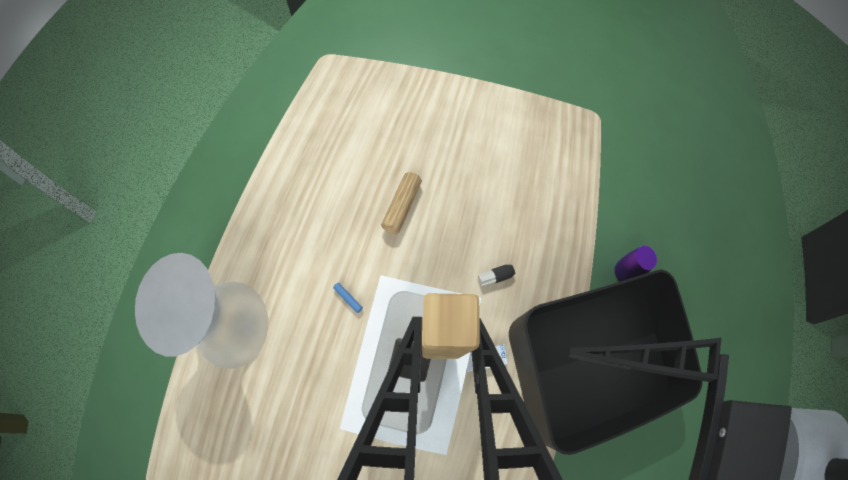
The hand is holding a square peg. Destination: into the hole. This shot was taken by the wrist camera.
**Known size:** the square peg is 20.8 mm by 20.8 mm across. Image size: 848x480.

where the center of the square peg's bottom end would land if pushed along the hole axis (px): (441, 340)
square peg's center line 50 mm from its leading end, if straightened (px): (447, 328)
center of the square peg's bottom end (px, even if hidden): (441, 339)
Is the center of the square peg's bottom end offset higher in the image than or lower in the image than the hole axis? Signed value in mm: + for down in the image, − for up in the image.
-11.0
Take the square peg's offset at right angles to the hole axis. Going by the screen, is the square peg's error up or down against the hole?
The error is up on the screen.
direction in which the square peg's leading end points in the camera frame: [0.01, 0.37, 0.93]
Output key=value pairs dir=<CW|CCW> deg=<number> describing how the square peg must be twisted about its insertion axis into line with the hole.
dir=CW deg=11.2
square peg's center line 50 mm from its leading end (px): (447, 328)
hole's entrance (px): (410, 360)
